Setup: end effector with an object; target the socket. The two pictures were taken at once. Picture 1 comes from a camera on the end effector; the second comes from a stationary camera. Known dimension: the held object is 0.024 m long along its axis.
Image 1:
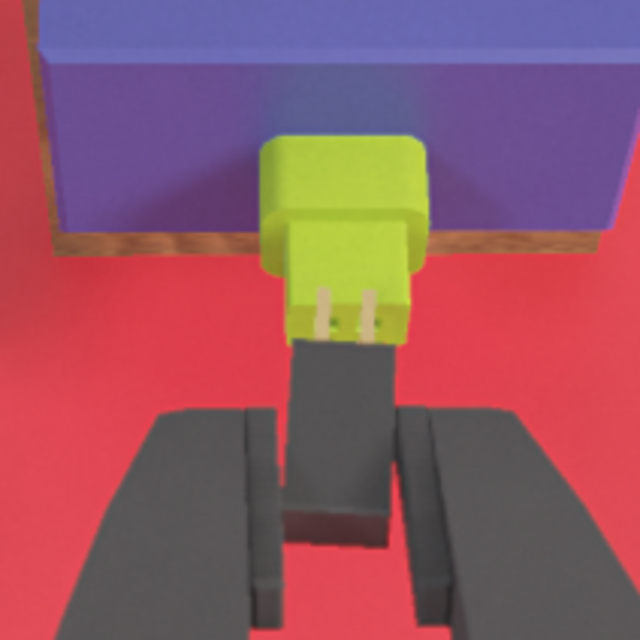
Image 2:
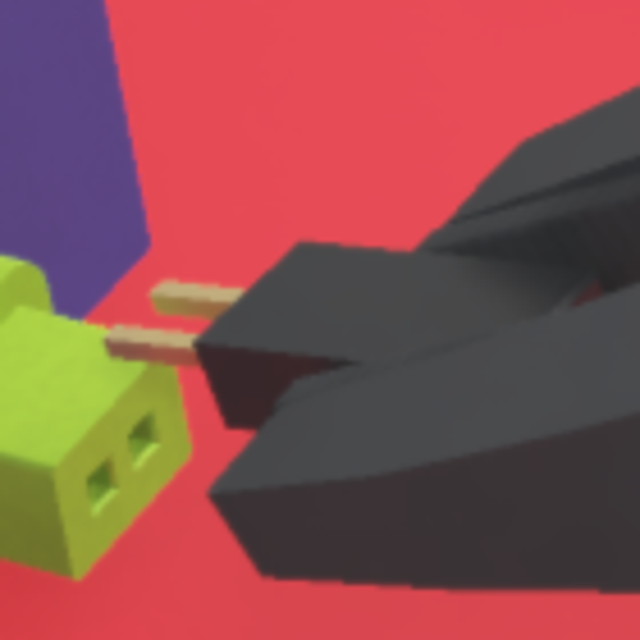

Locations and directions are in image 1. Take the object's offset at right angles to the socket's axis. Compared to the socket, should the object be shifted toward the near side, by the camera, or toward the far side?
Toward the far side, 9 mm.
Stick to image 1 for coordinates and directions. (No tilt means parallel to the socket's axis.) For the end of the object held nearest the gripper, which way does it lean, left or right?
left
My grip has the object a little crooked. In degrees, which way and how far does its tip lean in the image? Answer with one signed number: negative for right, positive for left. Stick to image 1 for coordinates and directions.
-4°
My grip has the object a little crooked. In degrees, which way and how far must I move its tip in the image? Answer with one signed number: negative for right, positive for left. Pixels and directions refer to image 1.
4°
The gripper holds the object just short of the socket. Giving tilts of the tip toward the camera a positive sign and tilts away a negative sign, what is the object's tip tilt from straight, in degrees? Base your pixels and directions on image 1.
-13°
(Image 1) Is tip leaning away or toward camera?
away
